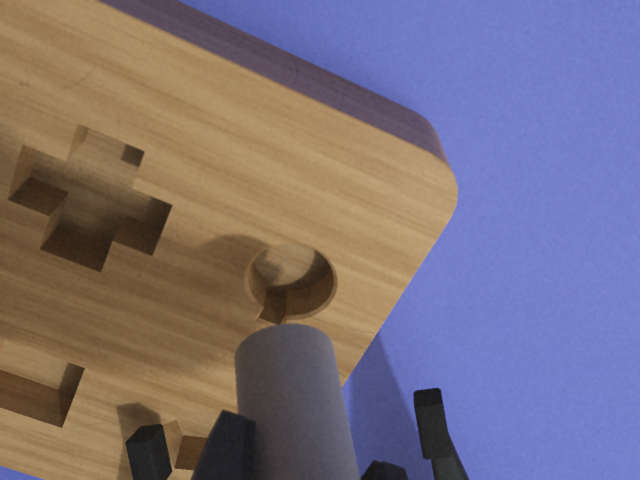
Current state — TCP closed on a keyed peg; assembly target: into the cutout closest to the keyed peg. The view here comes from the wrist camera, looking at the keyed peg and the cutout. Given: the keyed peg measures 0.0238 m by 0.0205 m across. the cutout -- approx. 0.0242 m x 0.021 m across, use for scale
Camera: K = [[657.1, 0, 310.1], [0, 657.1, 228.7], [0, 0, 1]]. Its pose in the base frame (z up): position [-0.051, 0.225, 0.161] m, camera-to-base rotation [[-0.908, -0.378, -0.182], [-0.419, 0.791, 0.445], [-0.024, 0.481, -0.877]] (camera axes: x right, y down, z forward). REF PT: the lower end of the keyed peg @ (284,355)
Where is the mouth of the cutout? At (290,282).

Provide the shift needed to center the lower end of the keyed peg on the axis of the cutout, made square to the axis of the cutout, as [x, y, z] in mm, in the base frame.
[0.0, 0.1, 0.0]
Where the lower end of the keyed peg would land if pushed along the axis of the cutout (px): (291,281)
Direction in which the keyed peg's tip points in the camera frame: [-0.14, -0.67, 0.73]
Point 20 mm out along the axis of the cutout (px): (286,333)

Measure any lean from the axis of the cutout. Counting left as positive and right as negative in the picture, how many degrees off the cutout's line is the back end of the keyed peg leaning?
-11°

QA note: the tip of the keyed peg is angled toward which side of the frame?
Left

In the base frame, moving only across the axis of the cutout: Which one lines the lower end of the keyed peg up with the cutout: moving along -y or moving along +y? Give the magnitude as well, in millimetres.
+y, 0.1 mm
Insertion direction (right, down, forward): [0.02, -0.48, 0.88]
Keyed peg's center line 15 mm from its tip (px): (293,420)
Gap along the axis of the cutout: 27.4 mm
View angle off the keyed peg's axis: 54°

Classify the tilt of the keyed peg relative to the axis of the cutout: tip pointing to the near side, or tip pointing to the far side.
Near side

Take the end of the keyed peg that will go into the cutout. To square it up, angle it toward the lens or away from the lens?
Away from the lens
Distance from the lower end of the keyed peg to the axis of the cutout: 0.1 mm
